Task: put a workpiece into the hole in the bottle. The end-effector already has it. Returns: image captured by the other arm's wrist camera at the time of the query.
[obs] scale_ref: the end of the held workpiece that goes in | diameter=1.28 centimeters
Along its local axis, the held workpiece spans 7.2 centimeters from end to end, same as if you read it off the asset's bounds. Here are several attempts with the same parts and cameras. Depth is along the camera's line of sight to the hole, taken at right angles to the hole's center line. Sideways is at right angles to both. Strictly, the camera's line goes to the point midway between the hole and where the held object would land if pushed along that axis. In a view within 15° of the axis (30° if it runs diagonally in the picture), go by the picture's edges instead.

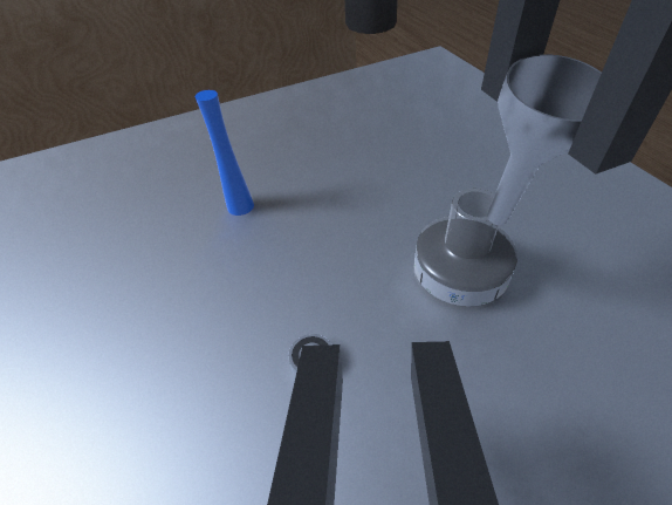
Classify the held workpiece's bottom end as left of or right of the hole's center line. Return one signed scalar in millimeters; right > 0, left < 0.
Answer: 11.1
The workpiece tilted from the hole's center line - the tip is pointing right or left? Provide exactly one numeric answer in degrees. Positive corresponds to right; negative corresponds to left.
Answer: -6
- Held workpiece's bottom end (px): [497, 217]
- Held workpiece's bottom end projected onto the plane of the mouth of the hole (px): [496, 221]
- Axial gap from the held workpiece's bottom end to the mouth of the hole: 3.2 mm

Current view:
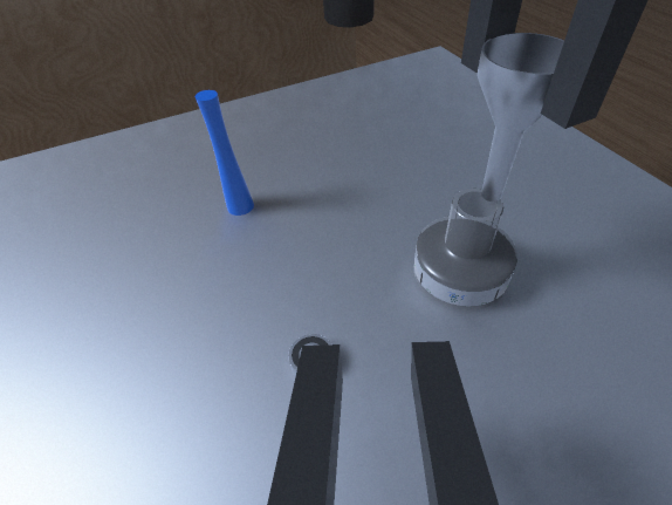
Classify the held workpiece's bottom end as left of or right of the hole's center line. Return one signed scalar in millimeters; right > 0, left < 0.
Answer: 5.4
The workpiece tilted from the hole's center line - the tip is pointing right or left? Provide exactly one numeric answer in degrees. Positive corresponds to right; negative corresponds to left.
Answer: 0
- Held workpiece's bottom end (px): [491, 195]
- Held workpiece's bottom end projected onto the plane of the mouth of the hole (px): [490, 198]
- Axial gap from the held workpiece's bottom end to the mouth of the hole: 2.4 mm

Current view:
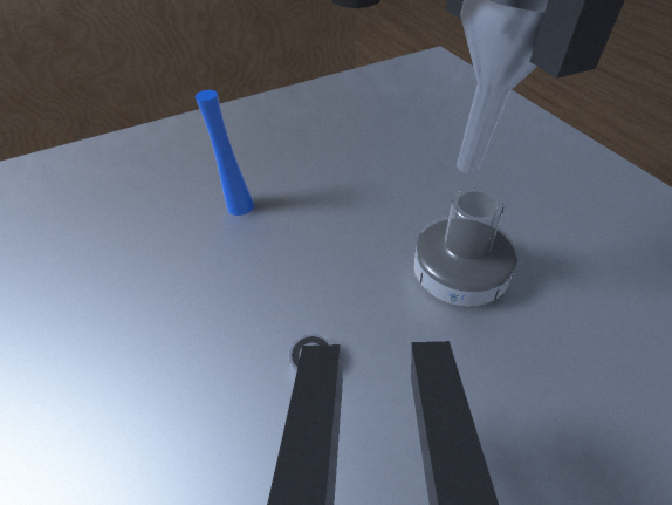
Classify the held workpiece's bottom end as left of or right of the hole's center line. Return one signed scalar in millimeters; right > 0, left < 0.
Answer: -8.7
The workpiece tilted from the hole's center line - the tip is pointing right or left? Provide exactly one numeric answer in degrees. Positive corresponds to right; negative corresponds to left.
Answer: -5
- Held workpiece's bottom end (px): [467, 166]
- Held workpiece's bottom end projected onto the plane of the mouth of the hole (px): [458, 211]
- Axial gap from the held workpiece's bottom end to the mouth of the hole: 27.3 mm

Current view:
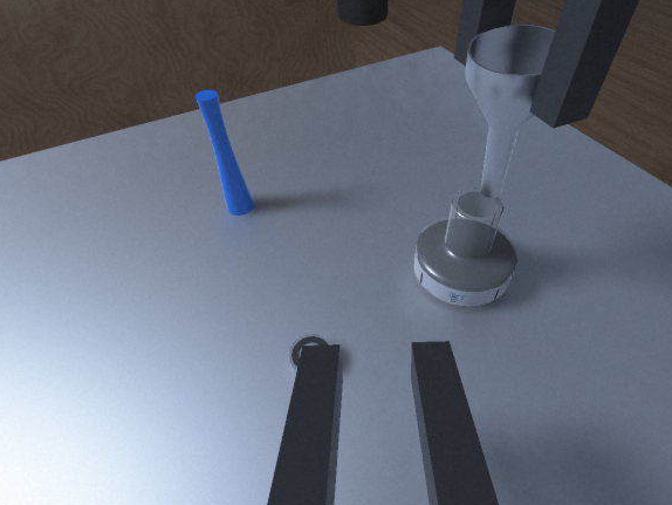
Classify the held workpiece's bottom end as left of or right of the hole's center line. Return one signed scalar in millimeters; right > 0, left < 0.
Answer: 4.6
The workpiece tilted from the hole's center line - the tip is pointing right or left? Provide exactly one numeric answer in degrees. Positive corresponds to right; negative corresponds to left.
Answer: 3
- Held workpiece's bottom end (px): [490, 191]
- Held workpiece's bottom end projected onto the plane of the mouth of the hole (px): [487, 201]
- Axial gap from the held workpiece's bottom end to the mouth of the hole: 7.1 mm

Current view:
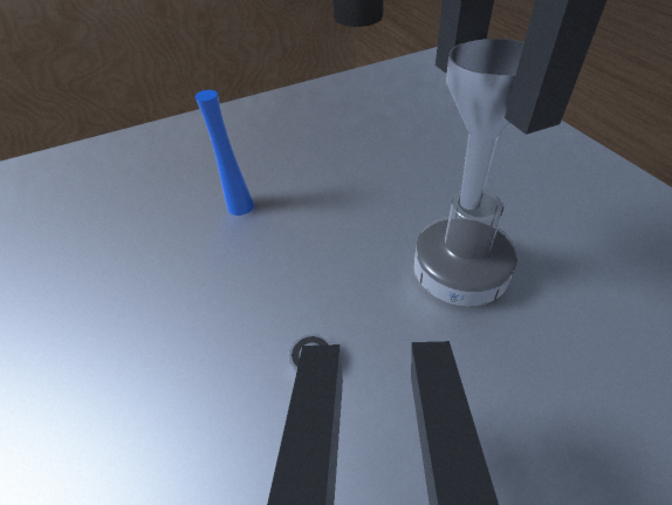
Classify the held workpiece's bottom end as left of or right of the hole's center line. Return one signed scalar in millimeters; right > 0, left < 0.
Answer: -3.9
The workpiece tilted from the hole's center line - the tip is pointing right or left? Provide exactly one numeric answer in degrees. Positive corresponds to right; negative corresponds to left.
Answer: 2
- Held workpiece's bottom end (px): [470, 203]
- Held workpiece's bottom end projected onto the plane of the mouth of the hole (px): [469, 207]
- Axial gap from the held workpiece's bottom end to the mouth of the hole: 2.4 mm

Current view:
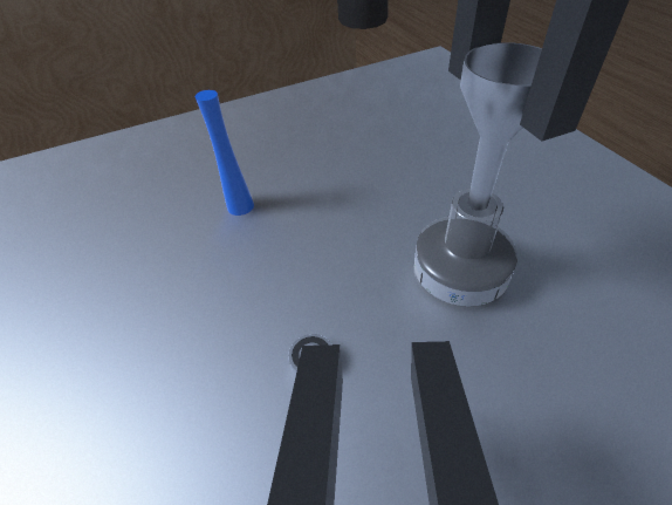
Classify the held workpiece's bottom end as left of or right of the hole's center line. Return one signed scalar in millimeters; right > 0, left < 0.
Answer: 0.0
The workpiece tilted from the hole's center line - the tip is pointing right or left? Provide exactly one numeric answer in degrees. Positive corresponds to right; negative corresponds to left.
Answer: 0
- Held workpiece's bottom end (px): [477, 203]
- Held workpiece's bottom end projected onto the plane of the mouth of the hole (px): [477, 204]
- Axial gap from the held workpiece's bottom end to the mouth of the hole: 0.2 mm

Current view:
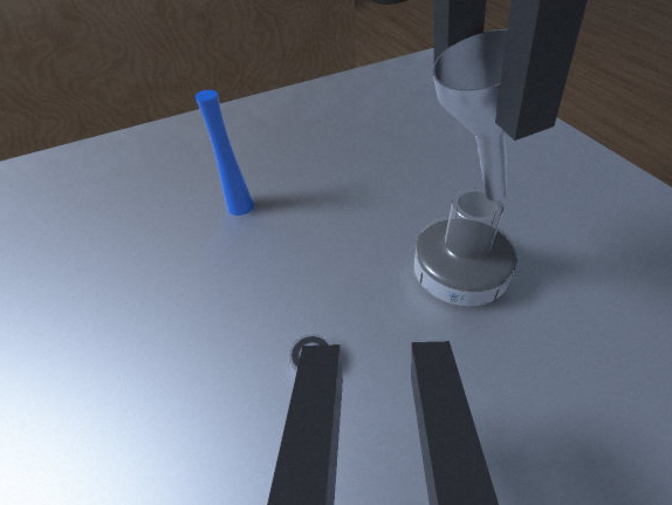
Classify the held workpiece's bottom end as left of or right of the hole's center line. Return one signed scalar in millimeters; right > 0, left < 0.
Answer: 7.5
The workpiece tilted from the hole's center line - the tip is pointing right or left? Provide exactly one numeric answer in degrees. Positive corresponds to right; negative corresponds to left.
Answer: 15
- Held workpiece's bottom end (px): [496, 193]
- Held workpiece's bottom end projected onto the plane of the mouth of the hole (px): [492, 206]
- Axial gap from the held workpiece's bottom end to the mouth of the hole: 8.3 mm

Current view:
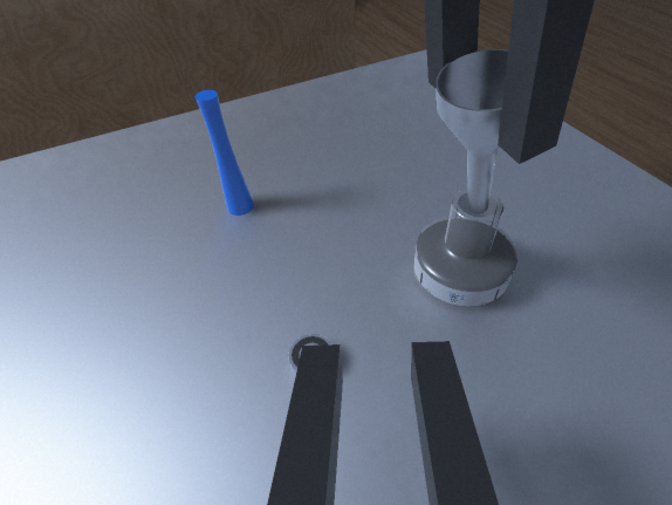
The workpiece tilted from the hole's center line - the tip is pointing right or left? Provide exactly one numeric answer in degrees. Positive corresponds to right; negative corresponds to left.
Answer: 6
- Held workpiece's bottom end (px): [477, 206]
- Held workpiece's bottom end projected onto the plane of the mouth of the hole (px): [477, 207]
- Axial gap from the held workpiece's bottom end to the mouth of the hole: 1.2 mm
